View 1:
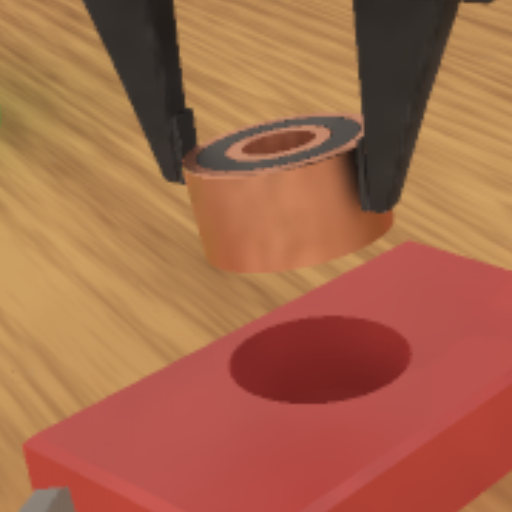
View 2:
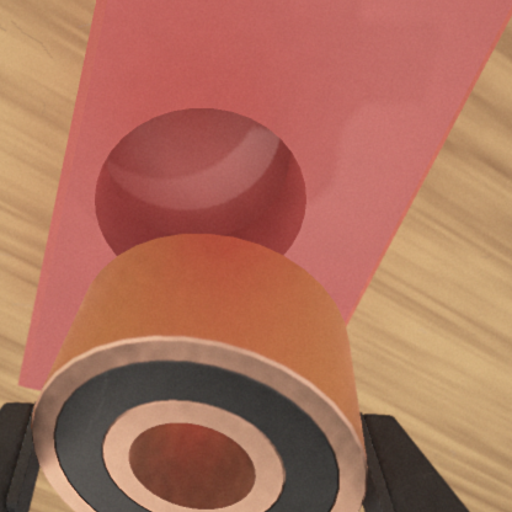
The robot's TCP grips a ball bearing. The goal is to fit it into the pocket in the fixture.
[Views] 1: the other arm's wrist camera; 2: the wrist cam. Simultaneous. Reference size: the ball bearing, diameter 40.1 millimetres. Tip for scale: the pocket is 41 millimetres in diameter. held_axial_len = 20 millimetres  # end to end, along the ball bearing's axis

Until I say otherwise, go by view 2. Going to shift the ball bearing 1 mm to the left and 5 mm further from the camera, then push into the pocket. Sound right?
Not yet. That move goes the wrong way. Swing the ball bearing's rear end 8° to the right, pivoting on its leading end. Move the ball bearing 1 mm to the left and 5 mm nearer to the camera. Then guide it straight in.
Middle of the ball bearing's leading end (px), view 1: (299, 234)
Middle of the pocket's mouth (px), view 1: (320, 357)
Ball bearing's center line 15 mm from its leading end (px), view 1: (284, 165)
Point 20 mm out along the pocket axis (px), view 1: (313, 276)
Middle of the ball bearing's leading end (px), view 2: (209, 347)
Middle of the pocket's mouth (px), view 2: (199, 206)
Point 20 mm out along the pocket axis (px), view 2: (202, 269)
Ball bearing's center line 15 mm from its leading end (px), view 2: (196, 432)
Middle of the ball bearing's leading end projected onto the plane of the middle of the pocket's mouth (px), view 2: (203, 229)
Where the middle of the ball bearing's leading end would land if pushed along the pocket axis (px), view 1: (312, 368)
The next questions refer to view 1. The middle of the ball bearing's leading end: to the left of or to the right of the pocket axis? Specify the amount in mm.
Left, 2 mm
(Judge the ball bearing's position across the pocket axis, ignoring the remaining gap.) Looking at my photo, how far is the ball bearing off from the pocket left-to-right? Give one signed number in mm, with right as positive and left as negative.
-2 mm
